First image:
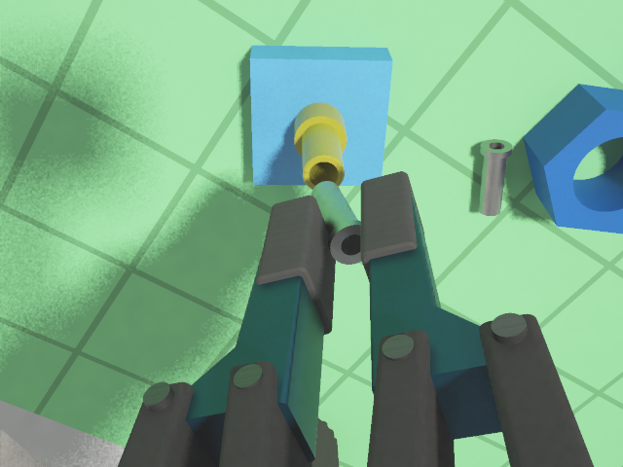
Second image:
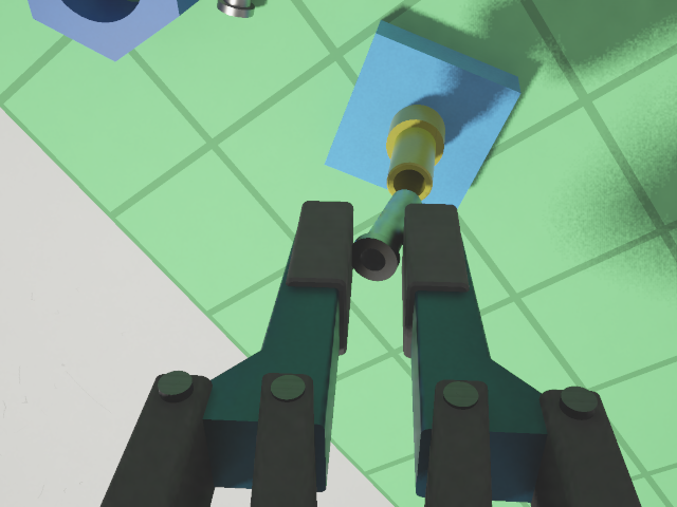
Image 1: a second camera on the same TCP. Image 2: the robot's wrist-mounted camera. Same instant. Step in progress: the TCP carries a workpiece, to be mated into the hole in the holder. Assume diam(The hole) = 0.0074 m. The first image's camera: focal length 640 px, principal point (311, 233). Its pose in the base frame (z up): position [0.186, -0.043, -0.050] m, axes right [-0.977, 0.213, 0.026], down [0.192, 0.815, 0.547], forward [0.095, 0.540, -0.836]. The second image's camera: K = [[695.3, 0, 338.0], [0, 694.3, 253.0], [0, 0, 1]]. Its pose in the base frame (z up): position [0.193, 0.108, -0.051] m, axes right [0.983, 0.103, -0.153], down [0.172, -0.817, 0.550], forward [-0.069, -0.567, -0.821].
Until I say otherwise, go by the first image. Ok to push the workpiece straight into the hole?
No. Tilt the workpiece's back end 11.5 degrees left, pivoting on its leading end. Then push it straight in.
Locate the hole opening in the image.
(323, 175)
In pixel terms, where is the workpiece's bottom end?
(325, 194)
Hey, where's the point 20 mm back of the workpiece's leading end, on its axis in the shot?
(348, 236)
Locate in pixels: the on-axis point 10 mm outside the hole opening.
(325, 194)
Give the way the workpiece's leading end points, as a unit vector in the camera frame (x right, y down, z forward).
[-0.22, -0.50, 0.84]
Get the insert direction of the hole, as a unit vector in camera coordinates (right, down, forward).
[-0.03, -0.55, 0.84]
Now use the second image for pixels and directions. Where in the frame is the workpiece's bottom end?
(406, 204)
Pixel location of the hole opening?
(409, 184)
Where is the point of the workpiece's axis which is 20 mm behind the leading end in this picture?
(378, 250)
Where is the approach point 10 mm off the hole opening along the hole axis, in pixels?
(406, 205)
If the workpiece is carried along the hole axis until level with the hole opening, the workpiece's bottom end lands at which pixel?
(409, 183)
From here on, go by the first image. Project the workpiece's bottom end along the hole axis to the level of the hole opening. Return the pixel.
(323, 175)
